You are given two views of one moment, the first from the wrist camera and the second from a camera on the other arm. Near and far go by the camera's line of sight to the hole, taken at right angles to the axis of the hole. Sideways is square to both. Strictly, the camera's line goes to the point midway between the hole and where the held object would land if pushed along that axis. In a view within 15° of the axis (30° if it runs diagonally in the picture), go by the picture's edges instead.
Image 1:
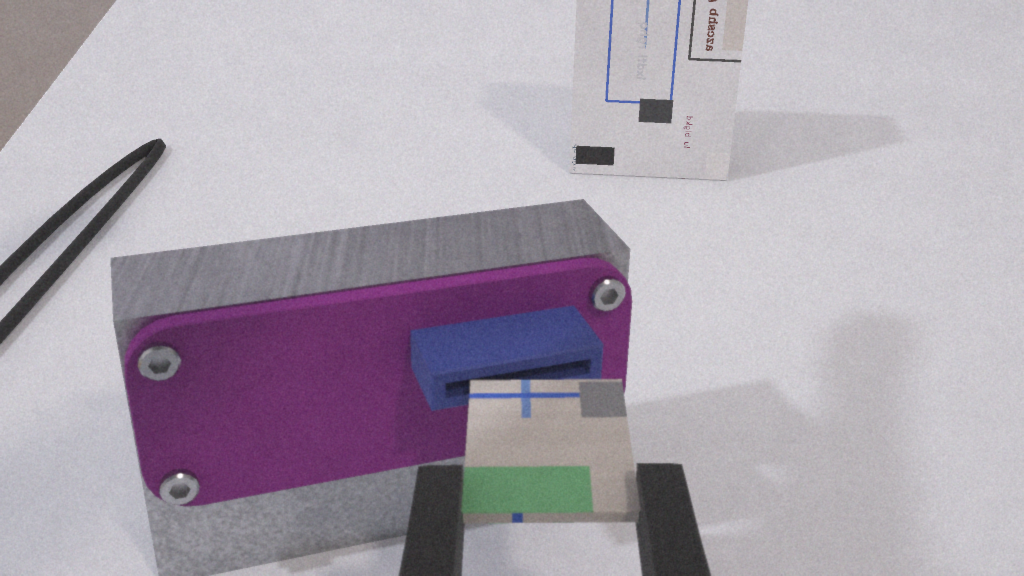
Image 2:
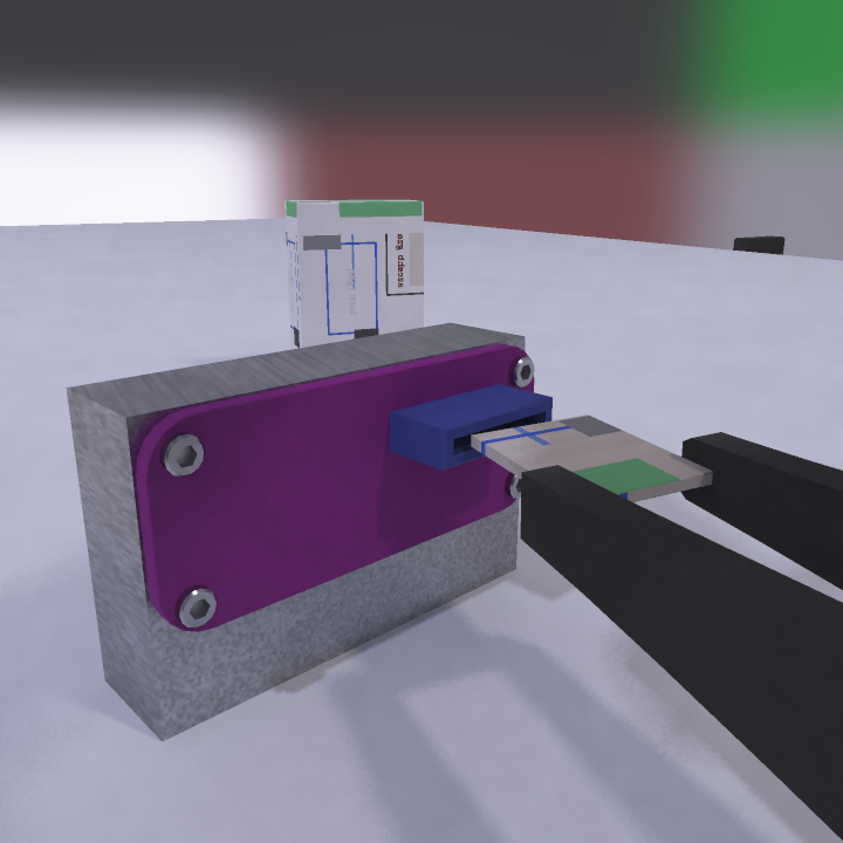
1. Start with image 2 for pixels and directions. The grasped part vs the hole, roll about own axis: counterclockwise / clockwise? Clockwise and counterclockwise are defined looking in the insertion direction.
Counterclockwise

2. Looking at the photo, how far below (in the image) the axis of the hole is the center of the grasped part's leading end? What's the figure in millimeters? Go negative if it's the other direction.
-1.8

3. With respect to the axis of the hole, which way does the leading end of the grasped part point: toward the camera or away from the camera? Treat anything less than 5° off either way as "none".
Away

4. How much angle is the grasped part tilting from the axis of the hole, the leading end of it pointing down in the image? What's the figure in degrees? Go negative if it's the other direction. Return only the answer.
-7

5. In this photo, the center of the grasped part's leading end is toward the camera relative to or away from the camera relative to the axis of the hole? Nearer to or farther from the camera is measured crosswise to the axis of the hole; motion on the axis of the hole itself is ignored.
Away

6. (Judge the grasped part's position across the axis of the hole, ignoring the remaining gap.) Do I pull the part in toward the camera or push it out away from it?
Pull it in toward the camera, 2.6 mm.
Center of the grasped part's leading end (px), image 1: (546, 384)
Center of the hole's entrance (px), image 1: (519, 378)
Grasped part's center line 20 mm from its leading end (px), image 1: (548, 462)
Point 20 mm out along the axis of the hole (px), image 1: (563, 449)
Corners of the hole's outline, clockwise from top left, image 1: (445, 383), (591, 358), (590, 373), (445, 398)
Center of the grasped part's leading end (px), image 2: (530, 429)
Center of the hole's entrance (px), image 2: (502, 432)
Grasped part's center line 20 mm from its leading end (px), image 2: (598, 466)
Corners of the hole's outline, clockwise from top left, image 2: (453, 439), (546, 411), (545, 425), (453, 455)
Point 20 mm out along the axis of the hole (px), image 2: (595, 459)
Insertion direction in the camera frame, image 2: [-0.68, -0.22, 0.70]
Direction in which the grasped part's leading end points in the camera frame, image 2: [-0.41, -0.27, 0.87]
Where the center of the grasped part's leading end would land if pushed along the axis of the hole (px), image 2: (513, 425)
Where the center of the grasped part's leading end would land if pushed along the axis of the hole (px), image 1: (537, 371)

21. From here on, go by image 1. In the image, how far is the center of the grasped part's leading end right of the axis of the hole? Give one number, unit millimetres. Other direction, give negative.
3.1

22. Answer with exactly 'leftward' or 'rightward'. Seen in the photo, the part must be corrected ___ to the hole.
leftward
